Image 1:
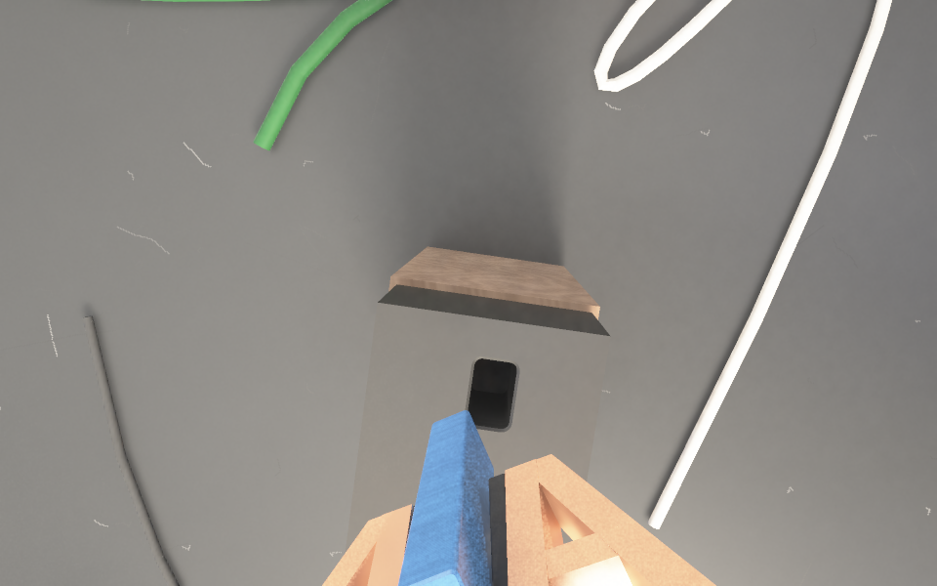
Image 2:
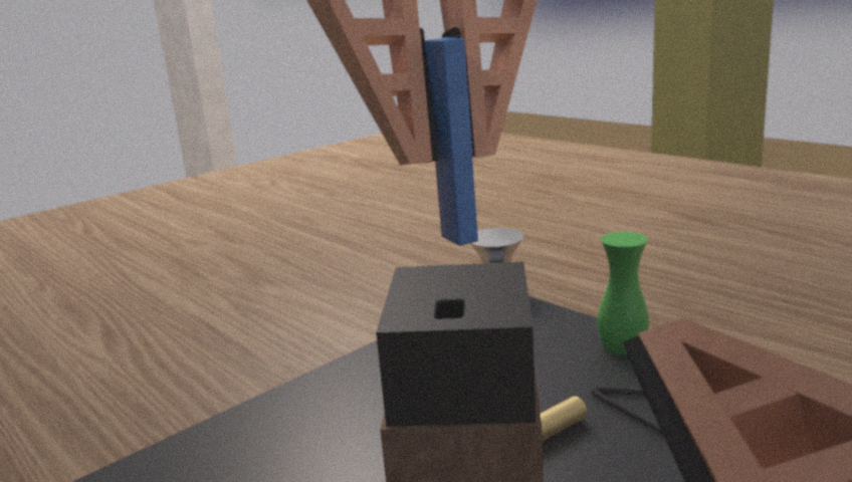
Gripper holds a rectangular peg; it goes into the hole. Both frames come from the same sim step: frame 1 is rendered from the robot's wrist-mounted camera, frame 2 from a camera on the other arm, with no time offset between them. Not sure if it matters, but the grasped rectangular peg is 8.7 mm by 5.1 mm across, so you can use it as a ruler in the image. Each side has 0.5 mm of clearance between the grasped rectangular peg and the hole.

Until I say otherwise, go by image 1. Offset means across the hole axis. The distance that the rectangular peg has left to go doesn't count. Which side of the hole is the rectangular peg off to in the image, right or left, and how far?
Left, 3.5 mm
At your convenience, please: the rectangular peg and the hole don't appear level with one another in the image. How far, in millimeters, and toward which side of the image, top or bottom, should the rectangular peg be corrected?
Toward the top, 3.0 mm
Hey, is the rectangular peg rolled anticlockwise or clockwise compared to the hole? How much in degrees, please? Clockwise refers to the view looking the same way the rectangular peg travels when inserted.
31° anticlockwise
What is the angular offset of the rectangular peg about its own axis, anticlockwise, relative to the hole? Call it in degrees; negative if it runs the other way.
31
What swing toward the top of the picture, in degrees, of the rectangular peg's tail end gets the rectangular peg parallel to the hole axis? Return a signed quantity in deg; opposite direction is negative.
1
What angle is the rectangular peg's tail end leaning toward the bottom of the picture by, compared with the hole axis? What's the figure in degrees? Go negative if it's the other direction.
1
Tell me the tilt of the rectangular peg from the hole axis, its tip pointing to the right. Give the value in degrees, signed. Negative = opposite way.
-1
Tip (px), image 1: (462, 447)
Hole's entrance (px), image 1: (491, 394)
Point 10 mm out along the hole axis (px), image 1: (491, 412)
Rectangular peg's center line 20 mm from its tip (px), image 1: (457, 509)
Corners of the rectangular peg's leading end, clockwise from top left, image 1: (430, 423), (467, 408), (495, 470), (458, 485)
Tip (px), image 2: (459, 239)
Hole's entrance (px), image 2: (449, 308)
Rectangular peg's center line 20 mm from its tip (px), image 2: (452, 150)
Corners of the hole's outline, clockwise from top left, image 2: (437, 300), (463, 299), (462, 317), (434, 318)
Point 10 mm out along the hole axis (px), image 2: (446, 267)
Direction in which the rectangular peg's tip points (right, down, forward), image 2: [0.09, 0.95, 0.31]
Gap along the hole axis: 15.2 mm
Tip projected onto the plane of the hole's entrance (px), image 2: (463, 301)
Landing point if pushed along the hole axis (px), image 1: (467, 415)
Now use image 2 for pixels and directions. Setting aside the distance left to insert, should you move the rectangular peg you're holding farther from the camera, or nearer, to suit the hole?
Nearer
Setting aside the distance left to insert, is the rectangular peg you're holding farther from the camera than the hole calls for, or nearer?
Farther
